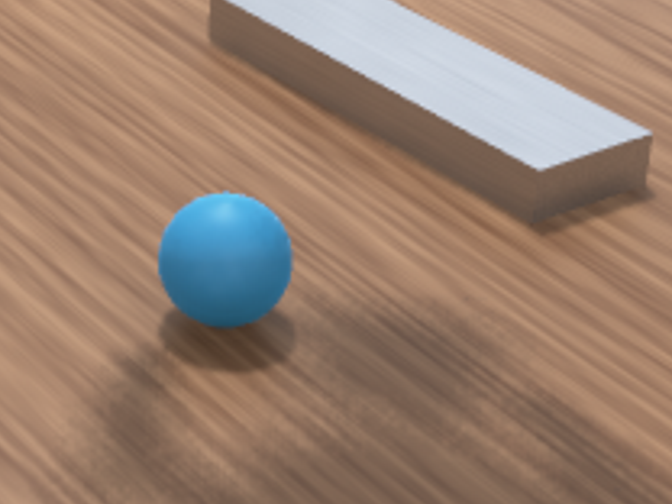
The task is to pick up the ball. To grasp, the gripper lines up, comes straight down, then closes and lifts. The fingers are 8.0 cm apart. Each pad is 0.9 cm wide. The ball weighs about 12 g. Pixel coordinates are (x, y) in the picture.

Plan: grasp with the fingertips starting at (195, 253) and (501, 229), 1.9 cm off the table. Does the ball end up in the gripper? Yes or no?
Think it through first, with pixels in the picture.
Way in: a finger hits the ball at (196, 209).
Answer: No
